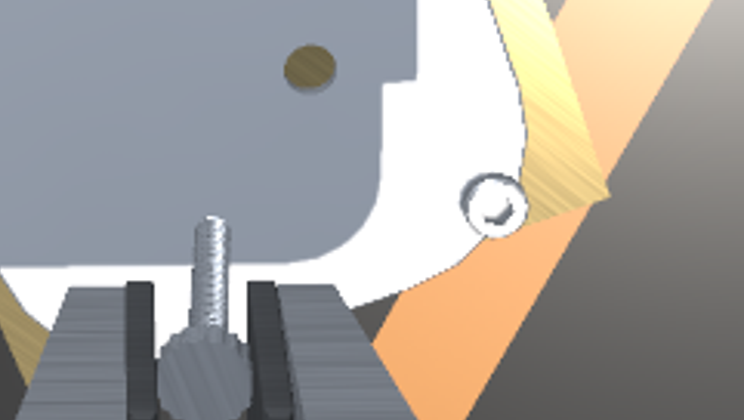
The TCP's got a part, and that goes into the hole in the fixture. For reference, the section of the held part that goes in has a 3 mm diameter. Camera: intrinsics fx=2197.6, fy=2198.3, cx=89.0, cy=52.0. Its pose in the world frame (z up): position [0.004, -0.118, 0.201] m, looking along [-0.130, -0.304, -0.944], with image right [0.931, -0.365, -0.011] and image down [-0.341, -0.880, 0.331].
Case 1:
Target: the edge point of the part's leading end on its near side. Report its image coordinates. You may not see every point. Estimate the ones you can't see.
(210, 214)

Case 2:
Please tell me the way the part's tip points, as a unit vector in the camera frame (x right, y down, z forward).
[0.08, -0.36, 0.93]

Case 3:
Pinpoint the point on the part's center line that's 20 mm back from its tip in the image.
(206, 351)

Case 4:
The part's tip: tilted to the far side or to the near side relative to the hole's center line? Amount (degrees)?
near side, 1.1 degrees

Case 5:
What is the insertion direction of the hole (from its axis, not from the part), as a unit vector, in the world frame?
[0.00, 0.00, -1.00]

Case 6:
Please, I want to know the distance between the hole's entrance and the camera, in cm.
19.0 cm

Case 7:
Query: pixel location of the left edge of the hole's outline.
(284, 74)

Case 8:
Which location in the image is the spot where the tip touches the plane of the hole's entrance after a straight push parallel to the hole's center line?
(205, 158)

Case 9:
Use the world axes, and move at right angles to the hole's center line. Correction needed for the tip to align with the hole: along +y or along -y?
+y

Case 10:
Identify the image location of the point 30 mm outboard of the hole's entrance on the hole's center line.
(344, 208)

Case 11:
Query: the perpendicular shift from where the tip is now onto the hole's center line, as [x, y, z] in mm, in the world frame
[11.3, 4.4, 0.0]

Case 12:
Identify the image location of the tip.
(213, 231)

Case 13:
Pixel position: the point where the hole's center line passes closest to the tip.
(326, 136)

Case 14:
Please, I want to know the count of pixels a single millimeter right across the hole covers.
11.7

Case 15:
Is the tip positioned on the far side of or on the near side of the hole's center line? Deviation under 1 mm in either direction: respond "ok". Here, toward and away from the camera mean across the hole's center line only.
far side

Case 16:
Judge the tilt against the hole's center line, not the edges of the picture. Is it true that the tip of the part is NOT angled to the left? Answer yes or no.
yes

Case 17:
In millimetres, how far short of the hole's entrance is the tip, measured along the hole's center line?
15.6 mm

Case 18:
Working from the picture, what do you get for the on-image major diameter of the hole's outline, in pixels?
53 px

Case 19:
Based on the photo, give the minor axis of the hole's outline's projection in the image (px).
49 px

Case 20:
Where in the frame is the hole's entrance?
(310, 69)
